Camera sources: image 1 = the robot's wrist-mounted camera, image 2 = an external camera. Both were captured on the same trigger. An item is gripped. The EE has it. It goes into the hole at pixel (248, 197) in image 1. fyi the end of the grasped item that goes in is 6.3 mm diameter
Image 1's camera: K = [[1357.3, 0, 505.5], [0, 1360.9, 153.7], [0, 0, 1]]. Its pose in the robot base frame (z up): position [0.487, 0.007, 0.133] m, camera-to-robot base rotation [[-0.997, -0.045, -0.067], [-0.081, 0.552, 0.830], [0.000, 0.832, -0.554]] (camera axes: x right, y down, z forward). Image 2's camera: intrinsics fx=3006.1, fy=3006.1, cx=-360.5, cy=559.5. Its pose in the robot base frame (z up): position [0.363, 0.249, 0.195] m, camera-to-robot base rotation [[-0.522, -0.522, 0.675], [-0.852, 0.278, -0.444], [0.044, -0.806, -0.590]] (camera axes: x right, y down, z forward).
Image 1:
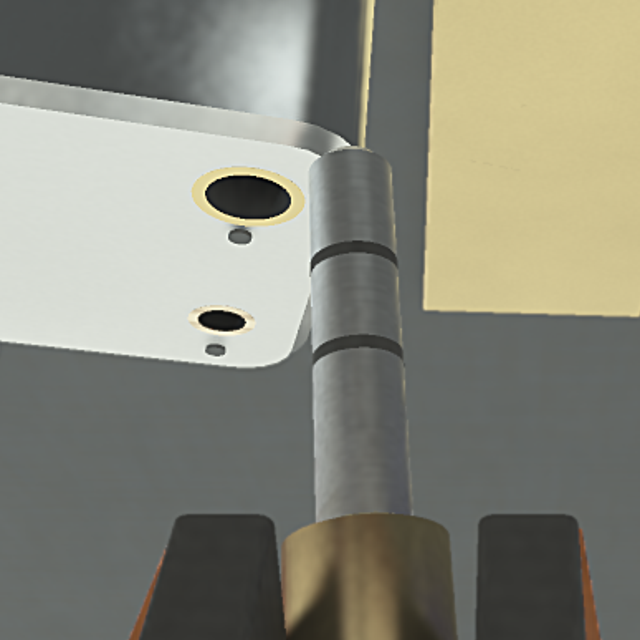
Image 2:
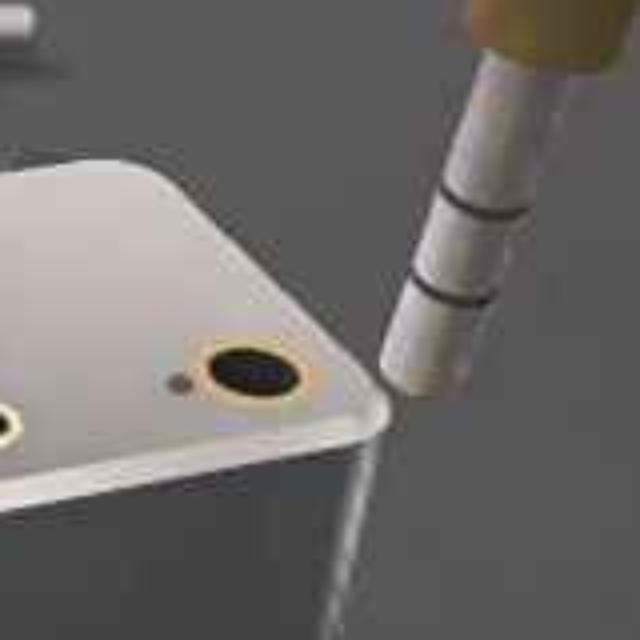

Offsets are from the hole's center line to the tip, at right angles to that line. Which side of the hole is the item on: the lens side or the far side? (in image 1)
the lens side
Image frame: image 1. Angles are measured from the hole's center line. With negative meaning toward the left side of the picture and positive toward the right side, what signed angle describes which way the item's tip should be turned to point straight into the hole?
+5°
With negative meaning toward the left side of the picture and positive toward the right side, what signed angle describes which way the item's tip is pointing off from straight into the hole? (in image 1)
-5°
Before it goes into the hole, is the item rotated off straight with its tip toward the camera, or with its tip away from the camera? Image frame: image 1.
It's rotated with its tip away from the camera.
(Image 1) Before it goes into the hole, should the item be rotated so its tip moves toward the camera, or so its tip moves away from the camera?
It should be rotated so its tip moves toward the camera.
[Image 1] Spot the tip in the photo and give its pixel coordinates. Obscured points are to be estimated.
[349, 162]
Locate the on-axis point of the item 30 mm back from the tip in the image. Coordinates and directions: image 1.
[366, 544]
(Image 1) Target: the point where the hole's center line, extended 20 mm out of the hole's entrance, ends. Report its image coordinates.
[220, 426]
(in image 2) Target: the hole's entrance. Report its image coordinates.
[253, 373]
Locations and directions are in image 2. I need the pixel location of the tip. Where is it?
[418, 381]
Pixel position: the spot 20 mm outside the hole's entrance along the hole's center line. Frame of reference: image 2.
[298, 139]
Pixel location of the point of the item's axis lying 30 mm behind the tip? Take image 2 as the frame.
[541, 33]
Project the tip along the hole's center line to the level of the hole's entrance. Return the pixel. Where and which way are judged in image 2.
[413, 399]
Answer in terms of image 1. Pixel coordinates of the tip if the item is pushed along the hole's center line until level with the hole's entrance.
[350, 144]
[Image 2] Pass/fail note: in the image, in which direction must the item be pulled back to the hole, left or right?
Left
